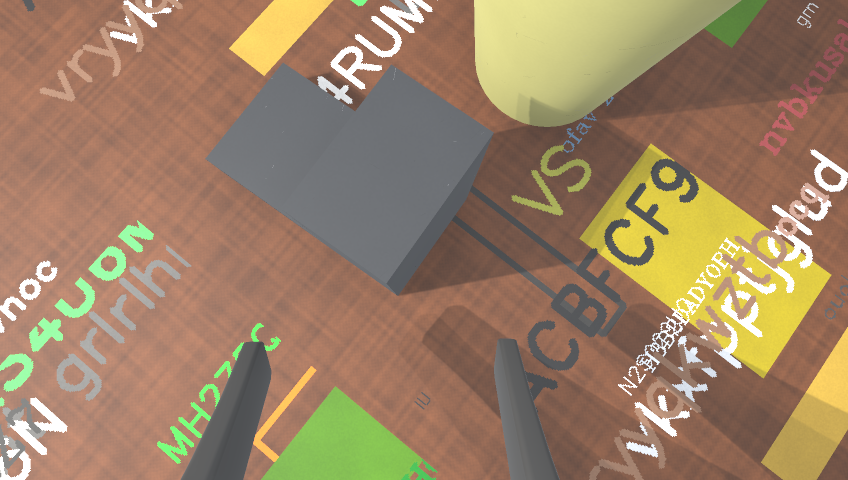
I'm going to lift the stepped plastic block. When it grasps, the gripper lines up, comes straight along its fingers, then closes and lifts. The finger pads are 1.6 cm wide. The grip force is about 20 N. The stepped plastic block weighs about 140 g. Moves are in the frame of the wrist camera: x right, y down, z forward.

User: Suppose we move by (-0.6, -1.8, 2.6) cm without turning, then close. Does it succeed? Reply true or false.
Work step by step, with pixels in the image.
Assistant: Open fingertips: (275, 285) and (466, 283)
Their height above the table: 2.8 cm
Way in: clear.
The fingers overlap it by 1.1 cm from their tips.
They meet a corner or a slope.
That's too steep for friction to hold.
Answer: false
